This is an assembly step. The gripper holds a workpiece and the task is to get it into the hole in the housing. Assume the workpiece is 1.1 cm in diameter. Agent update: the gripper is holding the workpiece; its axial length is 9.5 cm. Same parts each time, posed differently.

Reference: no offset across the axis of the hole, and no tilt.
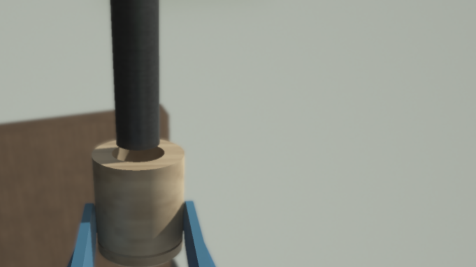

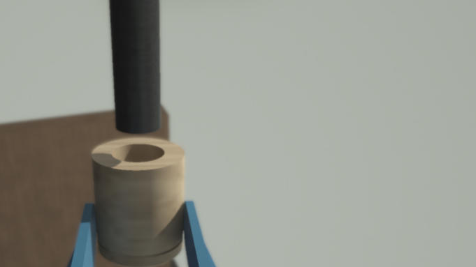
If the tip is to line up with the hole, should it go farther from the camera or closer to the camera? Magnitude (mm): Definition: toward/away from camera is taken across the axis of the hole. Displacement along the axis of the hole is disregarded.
Farther, 3.1 mm

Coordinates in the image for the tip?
[138, 126]

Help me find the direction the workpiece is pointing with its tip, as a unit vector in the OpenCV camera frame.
[0.01, 0.89, 0.45]

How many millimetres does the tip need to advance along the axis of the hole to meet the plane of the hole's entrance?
7.8 mm
